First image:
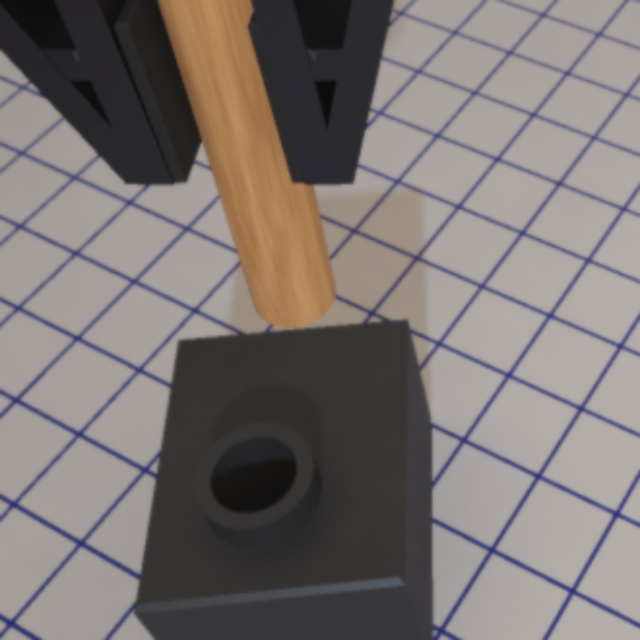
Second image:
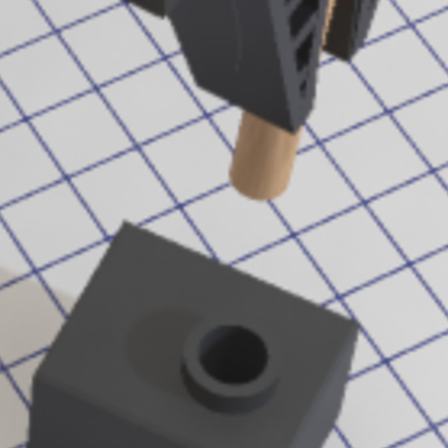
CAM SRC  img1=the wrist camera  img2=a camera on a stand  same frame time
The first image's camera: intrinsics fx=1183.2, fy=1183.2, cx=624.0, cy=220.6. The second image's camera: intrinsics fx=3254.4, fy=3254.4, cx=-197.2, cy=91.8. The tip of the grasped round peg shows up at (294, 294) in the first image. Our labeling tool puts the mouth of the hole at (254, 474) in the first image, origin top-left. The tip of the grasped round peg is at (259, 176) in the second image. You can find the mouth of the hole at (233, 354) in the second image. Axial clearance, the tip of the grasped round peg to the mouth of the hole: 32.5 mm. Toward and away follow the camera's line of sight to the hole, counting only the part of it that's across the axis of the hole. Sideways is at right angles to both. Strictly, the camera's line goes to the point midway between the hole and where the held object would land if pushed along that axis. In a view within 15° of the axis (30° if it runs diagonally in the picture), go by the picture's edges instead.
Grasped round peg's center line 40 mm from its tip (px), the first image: (224, 30)
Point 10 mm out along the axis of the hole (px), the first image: (235, 435)
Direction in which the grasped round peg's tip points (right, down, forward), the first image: [-0.06, 0.64, 0.77]
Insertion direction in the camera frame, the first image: [0.00, 0.65, 0.76]
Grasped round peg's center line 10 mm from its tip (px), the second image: (268, 137)
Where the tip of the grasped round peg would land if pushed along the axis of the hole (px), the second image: (239, 289)
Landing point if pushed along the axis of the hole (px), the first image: (345, 438)

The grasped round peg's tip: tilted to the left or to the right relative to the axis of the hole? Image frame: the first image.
Left

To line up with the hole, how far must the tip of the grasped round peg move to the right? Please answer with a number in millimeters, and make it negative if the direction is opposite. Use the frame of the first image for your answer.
-12.6

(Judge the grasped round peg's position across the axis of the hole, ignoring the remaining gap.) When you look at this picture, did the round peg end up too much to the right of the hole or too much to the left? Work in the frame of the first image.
right

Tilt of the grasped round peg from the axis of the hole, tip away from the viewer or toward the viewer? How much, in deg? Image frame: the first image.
Away, 2°

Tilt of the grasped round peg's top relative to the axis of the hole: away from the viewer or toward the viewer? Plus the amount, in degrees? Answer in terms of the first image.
Toward, 2°
